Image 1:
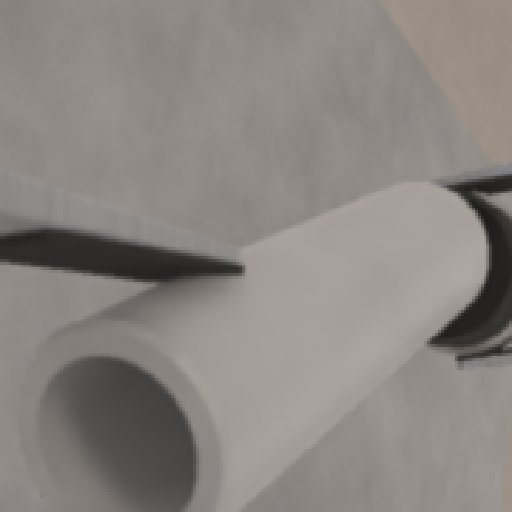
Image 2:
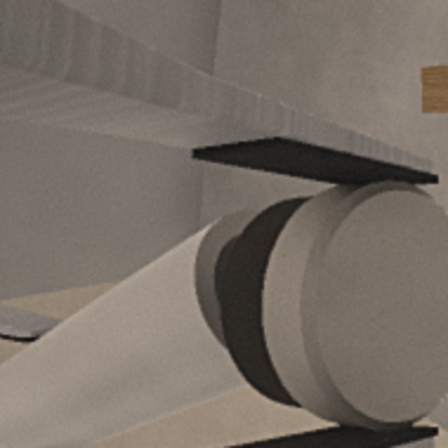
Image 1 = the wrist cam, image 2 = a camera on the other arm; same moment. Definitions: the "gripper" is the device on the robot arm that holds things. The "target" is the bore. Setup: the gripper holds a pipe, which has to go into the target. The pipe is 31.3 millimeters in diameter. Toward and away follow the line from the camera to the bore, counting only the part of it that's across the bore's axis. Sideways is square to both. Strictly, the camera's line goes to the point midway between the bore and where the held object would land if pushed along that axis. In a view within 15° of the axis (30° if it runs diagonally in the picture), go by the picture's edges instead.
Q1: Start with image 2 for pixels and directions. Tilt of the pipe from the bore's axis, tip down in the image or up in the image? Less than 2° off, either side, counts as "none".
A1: Up
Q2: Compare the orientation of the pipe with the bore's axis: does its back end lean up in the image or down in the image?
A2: Down
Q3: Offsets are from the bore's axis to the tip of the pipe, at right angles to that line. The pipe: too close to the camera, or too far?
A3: Too far
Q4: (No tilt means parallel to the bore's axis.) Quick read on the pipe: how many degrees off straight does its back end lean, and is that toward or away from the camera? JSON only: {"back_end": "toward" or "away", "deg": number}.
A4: {"back_end": "away", "deg": 2}
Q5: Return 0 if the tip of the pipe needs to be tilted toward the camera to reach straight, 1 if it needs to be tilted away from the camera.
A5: 1
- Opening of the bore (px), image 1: (441, 266)
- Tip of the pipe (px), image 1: (418, 252)
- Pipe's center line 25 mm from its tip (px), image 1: (381, 275)
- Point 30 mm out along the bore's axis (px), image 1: (394, 250)
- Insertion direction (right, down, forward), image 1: [0.42, -0.03, 0.91]
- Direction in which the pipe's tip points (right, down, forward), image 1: [0.38, -0.32, 0.87]
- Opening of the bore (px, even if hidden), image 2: (303, 302)
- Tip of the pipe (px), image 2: (266, 289)
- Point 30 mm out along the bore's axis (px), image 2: (207, 297)
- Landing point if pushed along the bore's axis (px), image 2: (307, 290)
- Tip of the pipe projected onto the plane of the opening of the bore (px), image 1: (436, 258)
